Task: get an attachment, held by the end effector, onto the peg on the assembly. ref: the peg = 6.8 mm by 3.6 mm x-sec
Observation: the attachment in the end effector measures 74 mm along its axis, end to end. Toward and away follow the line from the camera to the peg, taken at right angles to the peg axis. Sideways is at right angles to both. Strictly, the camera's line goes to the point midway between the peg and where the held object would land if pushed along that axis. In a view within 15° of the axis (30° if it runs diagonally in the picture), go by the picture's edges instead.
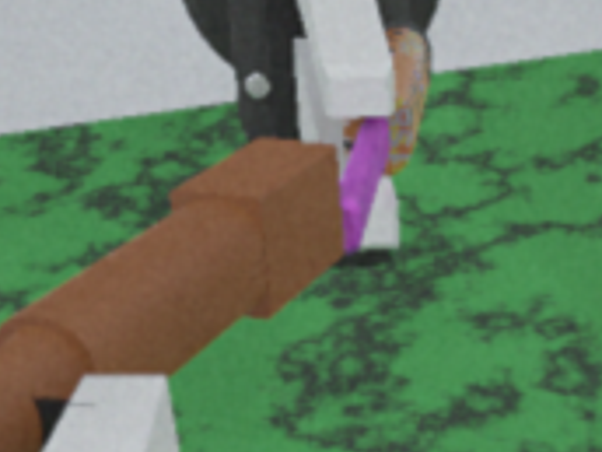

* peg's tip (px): [345, 228]
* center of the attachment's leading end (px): [302, 196]
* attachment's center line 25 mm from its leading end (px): [194, 275]
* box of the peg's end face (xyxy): [336, 207, 353, 248]
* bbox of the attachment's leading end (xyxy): [256, 136, 346, 255]
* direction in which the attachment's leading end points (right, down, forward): [0.27, -0.46, 0.85]
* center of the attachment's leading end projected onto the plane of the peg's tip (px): [304, 192]
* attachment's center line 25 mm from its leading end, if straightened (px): [266, 275]

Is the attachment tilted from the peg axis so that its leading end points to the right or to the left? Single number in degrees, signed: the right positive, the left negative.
+15

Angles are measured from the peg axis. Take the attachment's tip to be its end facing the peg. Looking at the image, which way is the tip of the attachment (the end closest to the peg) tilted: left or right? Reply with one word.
right

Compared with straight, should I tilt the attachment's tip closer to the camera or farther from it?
Farther from the camera.

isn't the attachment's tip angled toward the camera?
yes

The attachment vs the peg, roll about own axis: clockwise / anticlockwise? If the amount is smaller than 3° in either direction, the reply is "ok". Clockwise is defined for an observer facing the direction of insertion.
ok

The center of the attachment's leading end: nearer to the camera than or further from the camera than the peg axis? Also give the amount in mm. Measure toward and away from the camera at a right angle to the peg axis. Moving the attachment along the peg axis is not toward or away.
2.1 mm nearer
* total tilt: 17°
